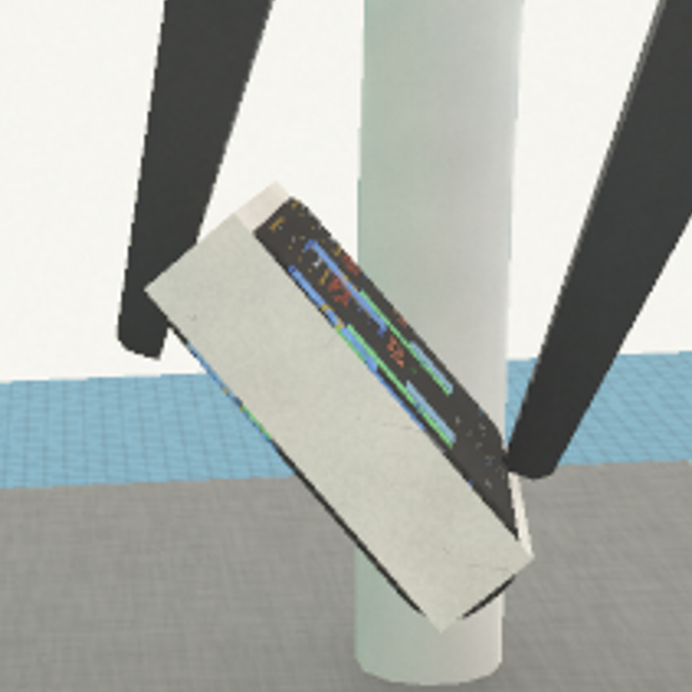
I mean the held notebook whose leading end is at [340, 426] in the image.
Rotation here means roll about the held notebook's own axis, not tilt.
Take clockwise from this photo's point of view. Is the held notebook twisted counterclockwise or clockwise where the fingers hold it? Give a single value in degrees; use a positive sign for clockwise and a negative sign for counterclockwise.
+32
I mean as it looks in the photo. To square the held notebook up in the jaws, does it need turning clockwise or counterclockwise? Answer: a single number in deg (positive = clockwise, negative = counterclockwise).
-32
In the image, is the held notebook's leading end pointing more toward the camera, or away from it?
Toward
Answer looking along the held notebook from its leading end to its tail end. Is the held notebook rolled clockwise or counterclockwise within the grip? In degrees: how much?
Clockwise, 32°
